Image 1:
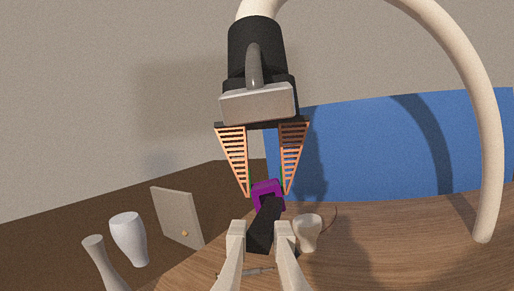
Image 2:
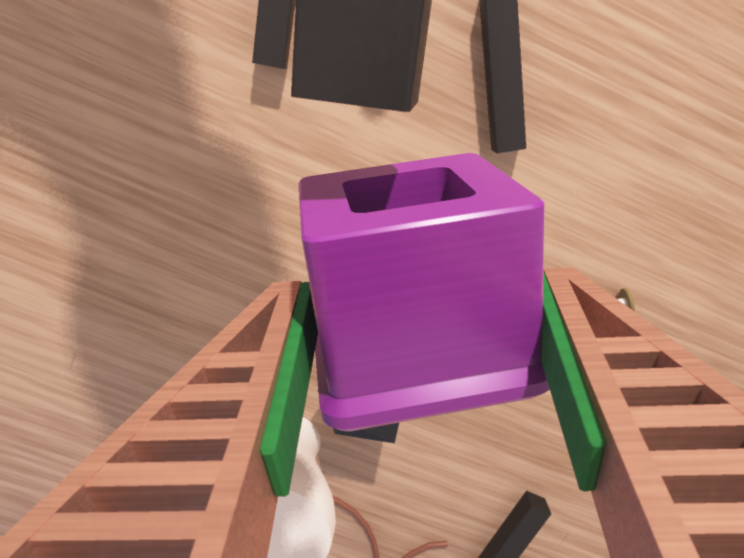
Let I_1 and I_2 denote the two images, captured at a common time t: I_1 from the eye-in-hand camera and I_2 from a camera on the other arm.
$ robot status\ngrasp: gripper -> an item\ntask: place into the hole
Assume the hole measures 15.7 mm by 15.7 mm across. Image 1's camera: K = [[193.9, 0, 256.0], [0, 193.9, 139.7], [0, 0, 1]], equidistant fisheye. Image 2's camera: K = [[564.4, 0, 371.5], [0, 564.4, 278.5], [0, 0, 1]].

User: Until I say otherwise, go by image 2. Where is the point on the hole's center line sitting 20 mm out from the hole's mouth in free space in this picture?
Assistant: [389, 23]
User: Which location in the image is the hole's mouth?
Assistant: [404, 187]
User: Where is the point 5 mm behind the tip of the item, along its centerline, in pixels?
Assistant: [363, 56]
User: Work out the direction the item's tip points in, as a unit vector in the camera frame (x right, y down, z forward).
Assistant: [-0.11, 0.91, 0.39]
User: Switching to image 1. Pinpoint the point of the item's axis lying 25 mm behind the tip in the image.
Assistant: [269, 215]
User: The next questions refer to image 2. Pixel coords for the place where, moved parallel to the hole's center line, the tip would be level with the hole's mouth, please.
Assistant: [370, 192]
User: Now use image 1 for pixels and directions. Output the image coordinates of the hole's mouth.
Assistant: [268, 201]
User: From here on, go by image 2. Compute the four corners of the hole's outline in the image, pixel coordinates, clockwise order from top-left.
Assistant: [341, 181], [447, 165], [480, 195], [352, 214]
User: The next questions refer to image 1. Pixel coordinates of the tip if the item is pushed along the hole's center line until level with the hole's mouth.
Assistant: [273, 200]
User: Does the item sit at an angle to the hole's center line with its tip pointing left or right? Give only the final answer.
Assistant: Right
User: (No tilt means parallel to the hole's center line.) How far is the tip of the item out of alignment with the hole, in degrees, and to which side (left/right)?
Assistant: 13 degrees, right
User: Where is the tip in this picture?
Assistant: [274, 204]
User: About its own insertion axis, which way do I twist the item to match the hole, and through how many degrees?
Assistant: Counterclockwise, through 16 degrees.
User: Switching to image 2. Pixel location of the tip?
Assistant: [359, 99]
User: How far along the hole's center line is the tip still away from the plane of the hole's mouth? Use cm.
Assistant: 1.20 cm
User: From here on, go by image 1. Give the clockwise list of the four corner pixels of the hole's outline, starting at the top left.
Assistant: [258, 195], [274, 191], [278, 206], [262, 211]
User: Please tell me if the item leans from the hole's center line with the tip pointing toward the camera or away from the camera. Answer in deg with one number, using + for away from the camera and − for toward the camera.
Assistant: -1
